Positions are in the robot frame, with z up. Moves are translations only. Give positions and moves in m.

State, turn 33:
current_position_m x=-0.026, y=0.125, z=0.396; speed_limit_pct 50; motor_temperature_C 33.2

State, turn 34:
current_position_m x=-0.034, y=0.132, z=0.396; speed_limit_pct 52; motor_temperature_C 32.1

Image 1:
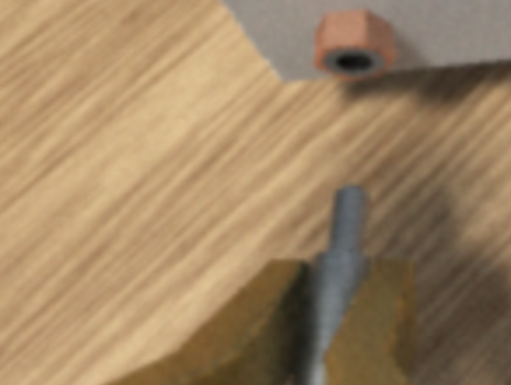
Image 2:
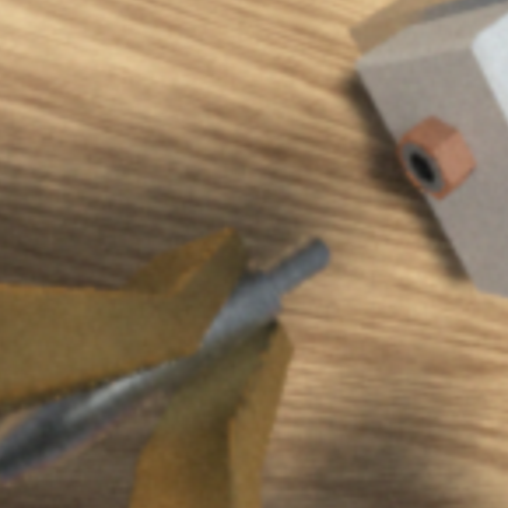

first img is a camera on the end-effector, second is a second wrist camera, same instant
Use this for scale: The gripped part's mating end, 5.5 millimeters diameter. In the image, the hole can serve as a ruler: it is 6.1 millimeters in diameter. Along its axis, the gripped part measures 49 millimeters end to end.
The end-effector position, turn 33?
x=-0.026, y=0.125, z=0.396

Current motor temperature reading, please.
32.1 C

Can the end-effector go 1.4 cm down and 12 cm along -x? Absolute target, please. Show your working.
Now at x=-0.034, y=0.132, z=0.396
Move by x=-0.120, y=0.000, z=-0.014
x: -0.034 - 0.120 = -0.154
y: 0.132 + 0.000 = 0.132
z: 0.396 - 0.014 = 0.382
Answer: x=-0.154, y=0.132, z=0.382
